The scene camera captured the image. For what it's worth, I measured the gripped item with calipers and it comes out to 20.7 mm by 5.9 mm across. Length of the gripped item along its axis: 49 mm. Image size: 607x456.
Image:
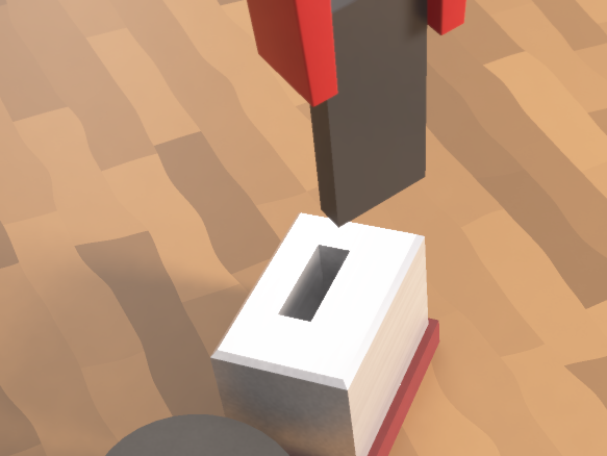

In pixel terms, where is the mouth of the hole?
(314, 281)

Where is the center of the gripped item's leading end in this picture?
(373, 193)

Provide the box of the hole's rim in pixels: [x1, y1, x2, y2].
[277, 244, 350, 322]

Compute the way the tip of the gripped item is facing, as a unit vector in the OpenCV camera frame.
[0.08, 0.52, 0.85]

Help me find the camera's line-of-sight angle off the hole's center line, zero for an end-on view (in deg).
47

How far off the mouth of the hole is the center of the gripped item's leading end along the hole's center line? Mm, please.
23.2 mm

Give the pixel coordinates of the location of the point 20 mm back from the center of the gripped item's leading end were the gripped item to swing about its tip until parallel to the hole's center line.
(366, 106)

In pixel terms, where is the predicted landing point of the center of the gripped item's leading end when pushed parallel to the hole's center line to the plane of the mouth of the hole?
(380, 281)

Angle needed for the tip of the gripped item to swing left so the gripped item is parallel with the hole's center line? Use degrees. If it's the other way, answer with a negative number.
-1

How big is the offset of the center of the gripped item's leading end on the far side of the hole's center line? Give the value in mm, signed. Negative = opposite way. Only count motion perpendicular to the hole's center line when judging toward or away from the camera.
-2.2

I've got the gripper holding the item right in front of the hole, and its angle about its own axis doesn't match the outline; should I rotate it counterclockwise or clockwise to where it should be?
Rotate it 34° counterclockwise.

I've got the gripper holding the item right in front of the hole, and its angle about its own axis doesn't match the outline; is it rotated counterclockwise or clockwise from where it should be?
It's rotated 34° clockwise from where it should be.

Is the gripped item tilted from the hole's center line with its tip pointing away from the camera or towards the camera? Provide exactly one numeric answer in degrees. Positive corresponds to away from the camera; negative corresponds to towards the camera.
9

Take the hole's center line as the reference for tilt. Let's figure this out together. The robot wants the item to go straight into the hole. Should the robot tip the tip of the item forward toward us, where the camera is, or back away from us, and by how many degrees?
Forward toward us, 9 degrees.
